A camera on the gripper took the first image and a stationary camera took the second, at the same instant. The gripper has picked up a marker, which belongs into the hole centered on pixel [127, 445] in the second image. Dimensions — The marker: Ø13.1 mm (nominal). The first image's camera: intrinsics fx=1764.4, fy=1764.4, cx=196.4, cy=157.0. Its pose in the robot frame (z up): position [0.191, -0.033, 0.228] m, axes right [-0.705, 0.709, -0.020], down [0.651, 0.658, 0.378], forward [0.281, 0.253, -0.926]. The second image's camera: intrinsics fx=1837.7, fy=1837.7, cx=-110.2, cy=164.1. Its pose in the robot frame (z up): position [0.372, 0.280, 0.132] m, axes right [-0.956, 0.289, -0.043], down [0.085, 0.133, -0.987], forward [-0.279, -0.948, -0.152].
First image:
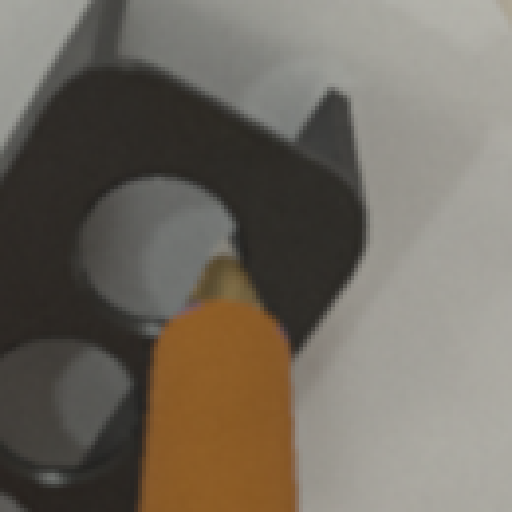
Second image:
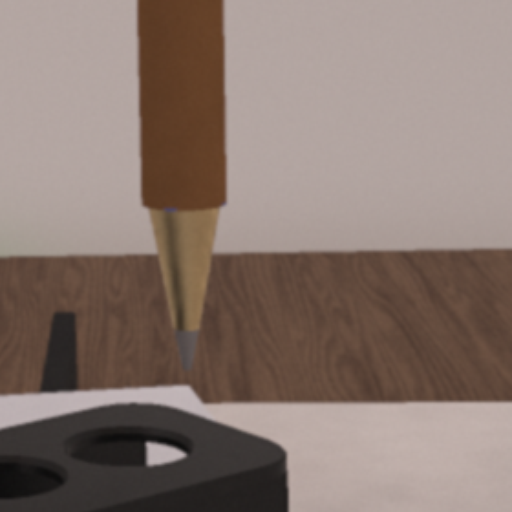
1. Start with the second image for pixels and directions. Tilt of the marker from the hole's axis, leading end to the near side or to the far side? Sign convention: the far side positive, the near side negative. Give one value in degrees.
0.0
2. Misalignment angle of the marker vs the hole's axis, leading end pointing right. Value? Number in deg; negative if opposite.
0.0
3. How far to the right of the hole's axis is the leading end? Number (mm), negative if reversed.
+9
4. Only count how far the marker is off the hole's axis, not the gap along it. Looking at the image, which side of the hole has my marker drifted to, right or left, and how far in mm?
Right, 9 mm
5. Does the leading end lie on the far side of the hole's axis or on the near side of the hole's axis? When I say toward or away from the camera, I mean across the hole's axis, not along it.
far side
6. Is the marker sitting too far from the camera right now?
Yes
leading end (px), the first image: (223, 243)
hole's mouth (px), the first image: (159, 255)
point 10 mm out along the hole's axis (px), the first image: (155, 294)
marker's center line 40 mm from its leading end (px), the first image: (221, 436)
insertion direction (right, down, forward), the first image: [0.02, -0.38, 0.93]
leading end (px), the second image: (187, 369)
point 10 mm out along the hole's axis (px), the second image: (126, 383)
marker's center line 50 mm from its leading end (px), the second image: (181, 51)
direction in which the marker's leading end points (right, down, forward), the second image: [0.04, 0.99, 0.15]
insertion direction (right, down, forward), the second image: [0.04, 0.99, 0.15]
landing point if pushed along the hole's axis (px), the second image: (188, 438)
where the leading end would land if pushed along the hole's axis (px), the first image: (224, 202)
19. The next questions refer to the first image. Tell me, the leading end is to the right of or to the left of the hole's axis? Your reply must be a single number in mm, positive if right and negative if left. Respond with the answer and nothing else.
+7
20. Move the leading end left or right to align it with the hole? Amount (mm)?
left, 7 mm
